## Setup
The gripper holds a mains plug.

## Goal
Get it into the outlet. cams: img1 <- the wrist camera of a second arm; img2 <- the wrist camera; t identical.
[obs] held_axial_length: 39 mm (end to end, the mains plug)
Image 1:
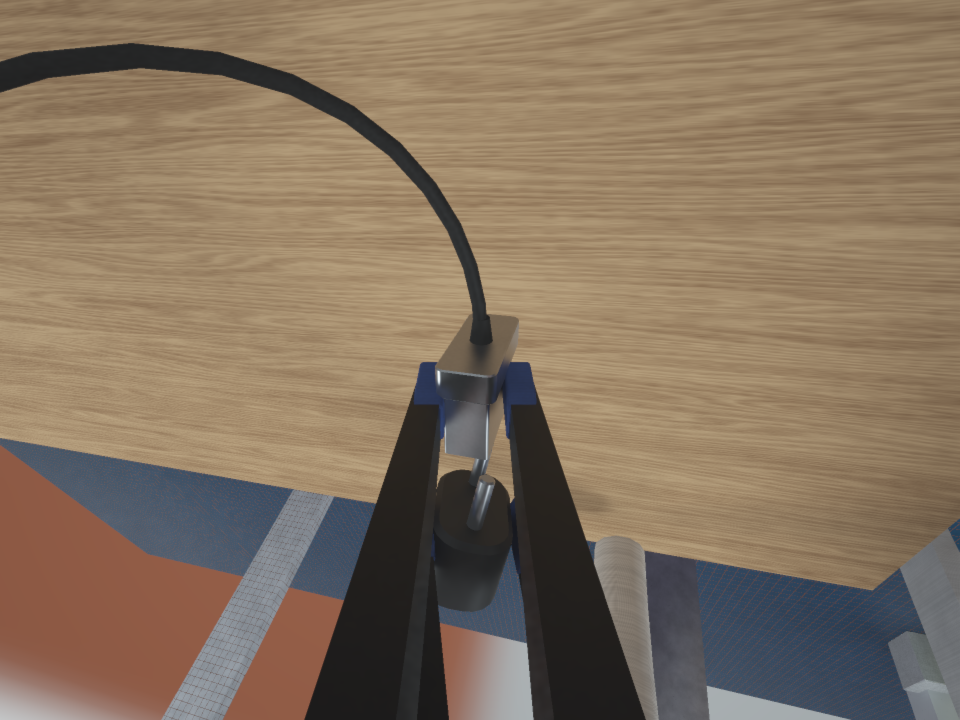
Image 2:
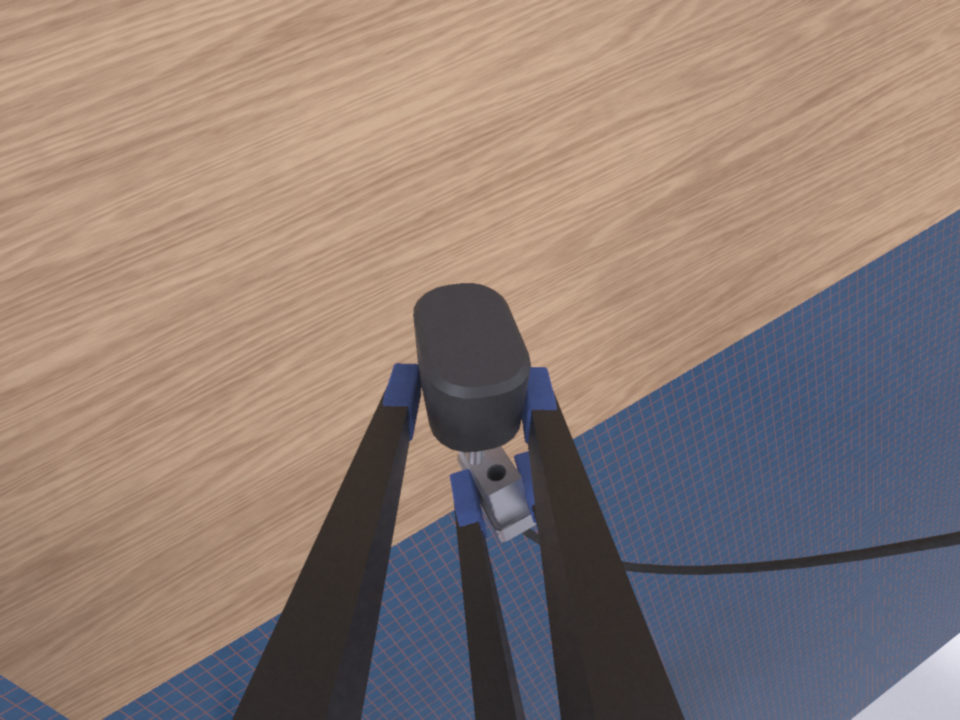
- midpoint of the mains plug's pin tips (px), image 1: [487, 458]
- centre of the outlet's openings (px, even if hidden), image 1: [480, 420]
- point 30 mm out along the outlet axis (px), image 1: [479, 502]
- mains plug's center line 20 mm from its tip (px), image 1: [471, 515]
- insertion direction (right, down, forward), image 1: [0.00, -0.88, -0.48]
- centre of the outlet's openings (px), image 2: [482, 449]
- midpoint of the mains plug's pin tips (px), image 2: [467, 429]
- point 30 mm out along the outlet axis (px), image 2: [457, 379]
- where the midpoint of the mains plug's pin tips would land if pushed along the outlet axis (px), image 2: [476, 454]
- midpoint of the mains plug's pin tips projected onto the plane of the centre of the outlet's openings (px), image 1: [488, 423]
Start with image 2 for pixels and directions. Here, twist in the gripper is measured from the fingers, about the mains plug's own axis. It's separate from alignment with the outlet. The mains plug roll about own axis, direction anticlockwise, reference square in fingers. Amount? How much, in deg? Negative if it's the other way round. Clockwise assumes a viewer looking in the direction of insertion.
14
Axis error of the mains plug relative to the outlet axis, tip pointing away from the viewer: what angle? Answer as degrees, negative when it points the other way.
9
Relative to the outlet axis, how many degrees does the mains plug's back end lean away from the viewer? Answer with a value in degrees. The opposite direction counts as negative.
-9
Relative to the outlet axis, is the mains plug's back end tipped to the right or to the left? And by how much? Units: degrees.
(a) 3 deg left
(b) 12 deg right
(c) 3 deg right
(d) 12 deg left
b
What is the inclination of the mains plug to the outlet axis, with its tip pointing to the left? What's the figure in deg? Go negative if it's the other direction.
12
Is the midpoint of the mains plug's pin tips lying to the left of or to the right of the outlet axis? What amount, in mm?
2 mm left
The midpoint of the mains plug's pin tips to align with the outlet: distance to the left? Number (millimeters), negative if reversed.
-2
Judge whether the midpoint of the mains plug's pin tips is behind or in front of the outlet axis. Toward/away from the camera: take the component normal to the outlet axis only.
in front
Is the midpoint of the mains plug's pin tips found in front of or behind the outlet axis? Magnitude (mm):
1 mm in front
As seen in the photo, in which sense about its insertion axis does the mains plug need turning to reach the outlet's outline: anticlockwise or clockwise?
anticlockwise
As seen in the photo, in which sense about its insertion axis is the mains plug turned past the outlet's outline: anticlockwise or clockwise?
clockwise
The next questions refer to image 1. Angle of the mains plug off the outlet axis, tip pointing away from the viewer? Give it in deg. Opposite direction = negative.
8
